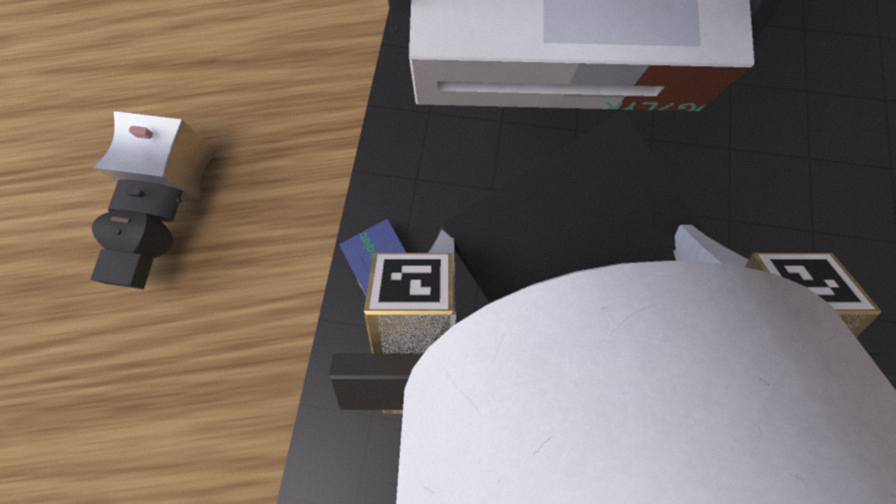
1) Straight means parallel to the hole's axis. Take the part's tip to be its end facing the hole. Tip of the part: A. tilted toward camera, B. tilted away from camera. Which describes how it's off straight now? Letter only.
A

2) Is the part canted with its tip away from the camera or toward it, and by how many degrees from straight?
Tip toward the camera, 14°

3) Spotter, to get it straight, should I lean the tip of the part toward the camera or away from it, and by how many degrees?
Away from the camera, 14°

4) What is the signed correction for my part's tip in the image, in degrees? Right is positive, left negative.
33°

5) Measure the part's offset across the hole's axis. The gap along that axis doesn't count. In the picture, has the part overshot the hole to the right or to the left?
It has overshot to the left.
